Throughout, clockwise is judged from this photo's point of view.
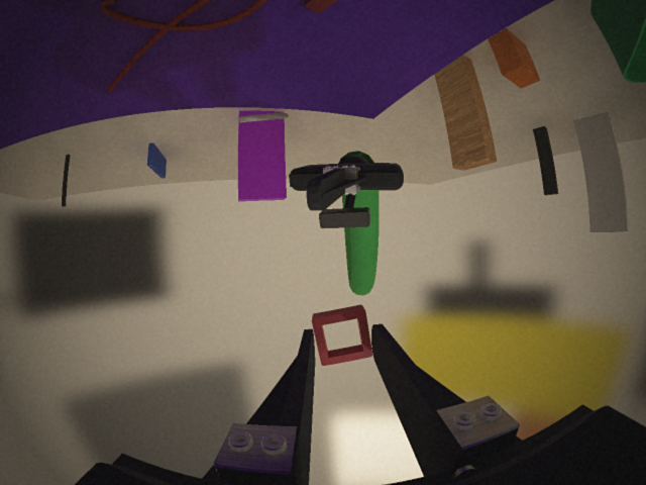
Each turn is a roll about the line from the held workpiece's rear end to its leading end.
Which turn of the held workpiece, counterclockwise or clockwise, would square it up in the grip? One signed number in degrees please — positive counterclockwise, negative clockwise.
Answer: -8

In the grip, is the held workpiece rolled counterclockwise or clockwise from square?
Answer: Counterclockwise
